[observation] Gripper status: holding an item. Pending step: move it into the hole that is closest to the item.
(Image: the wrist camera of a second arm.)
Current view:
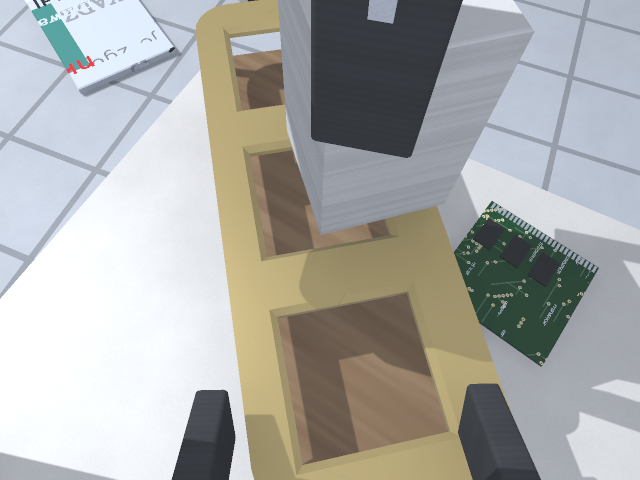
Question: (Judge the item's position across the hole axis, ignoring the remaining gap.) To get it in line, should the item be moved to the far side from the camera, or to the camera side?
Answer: To the camera side, 4.6 mm.
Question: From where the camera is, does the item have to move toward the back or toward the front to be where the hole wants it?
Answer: front
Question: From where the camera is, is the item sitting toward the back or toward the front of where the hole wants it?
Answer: back
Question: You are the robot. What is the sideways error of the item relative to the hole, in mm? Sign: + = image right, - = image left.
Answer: +14.3 mm
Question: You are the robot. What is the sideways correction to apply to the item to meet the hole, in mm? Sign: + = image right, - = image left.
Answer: -14.3 mm
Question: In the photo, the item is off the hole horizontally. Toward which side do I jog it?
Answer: The left side
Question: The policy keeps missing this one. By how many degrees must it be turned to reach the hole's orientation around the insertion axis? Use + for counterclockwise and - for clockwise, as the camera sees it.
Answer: -4.6°
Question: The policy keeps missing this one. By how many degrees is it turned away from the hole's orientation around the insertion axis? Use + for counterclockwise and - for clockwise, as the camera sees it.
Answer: 4.6°
